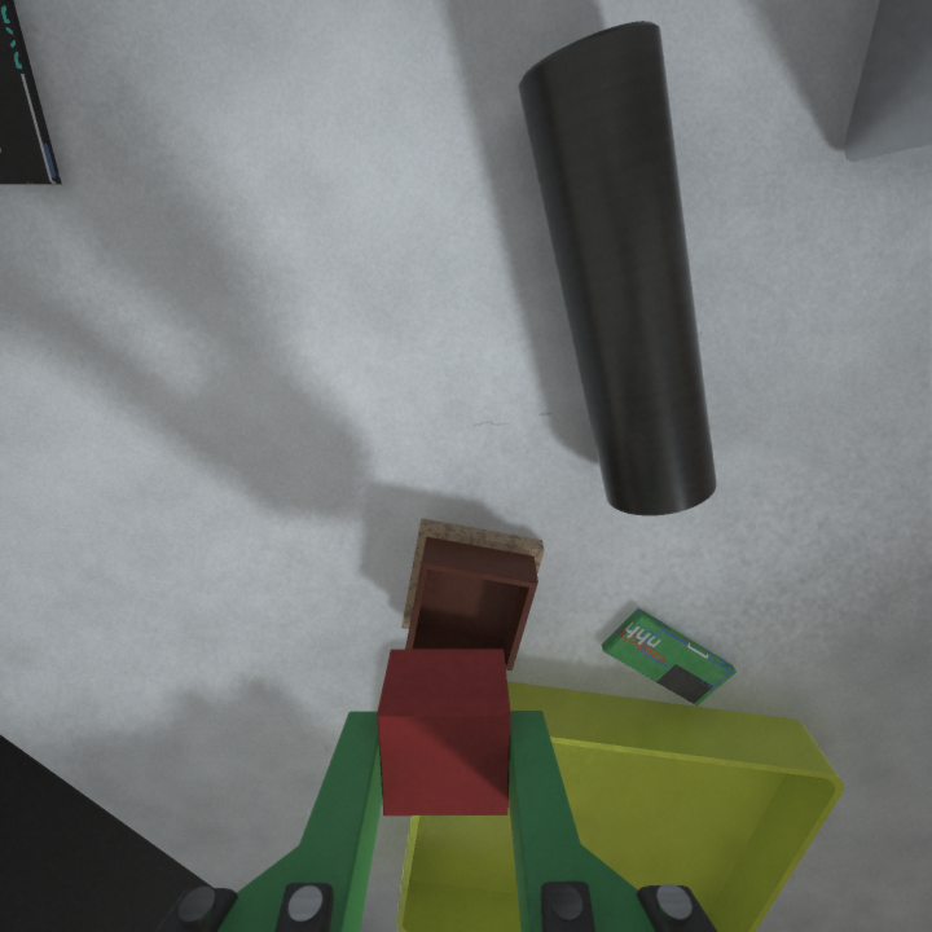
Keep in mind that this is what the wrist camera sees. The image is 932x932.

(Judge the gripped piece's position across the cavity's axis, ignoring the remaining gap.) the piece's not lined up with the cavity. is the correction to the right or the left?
to the right

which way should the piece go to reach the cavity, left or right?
right

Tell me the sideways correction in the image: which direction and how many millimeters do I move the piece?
Right, 4.2 mm

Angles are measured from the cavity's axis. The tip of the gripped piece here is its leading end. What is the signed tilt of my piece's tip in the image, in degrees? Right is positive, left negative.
-2°

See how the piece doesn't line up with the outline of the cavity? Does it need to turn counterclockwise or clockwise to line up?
clockwise

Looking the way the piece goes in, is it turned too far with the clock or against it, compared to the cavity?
Against it

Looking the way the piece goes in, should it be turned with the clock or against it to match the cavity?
With it

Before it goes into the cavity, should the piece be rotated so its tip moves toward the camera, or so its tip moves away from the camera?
It should be rotated so its tip moves toward the camera.

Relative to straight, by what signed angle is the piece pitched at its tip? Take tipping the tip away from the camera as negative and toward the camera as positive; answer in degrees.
-6°

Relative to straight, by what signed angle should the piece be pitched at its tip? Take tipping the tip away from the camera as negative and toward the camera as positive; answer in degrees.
+6°

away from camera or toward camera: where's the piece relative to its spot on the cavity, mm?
away from camera, 3.0 mm

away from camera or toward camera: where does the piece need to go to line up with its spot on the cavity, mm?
toward camera, 3.0 mm
